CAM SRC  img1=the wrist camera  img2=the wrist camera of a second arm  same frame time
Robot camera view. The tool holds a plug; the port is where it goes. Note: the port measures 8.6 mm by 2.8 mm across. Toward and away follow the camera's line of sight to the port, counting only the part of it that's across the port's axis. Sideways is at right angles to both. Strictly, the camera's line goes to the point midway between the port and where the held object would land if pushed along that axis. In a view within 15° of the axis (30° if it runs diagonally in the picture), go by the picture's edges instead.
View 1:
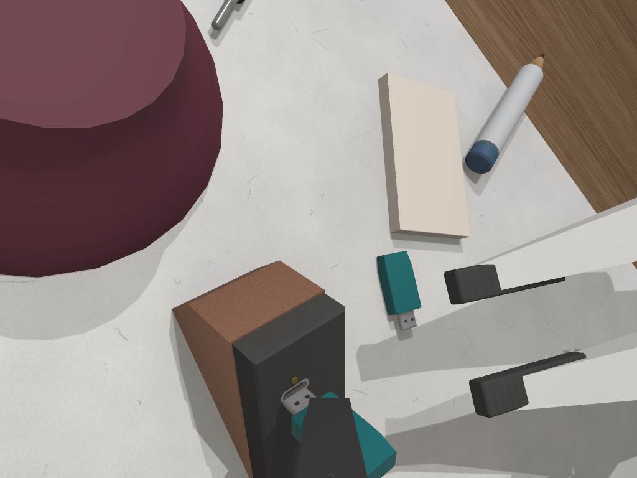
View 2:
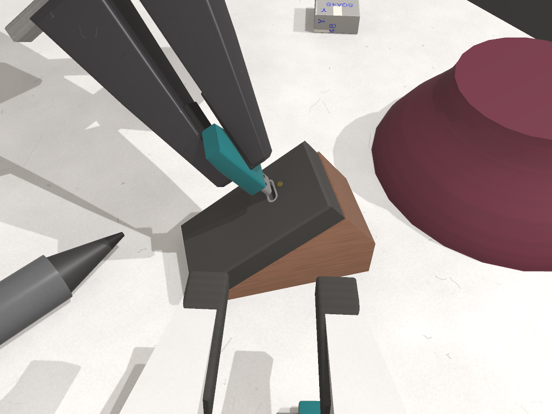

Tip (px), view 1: [294, 396]
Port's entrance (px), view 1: [295, 390]
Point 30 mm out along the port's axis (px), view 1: [374, 462]
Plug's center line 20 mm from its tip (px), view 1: [345, 442]
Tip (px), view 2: [267, 186]
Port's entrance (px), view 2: [270, 190]
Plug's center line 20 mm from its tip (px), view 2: [232, 158]
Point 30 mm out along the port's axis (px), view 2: [216, 148]
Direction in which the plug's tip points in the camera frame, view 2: [0.56, 0.42, 0.71]
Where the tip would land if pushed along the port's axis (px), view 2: [269, 187]
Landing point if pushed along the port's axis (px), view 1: [291, 393]

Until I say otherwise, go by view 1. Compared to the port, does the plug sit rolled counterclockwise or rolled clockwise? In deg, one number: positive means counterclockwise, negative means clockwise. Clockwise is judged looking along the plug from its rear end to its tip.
-3

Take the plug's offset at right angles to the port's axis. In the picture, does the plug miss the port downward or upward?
It misses downward in the picture.

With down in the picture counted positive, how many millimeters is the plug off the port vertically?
1.2 mm

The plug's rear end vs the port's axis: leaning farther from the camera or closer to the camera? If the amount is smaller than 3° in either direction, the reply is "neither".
neither

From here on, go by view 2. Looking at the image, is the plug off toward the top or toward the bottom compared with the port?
It's off toward the top of the image.
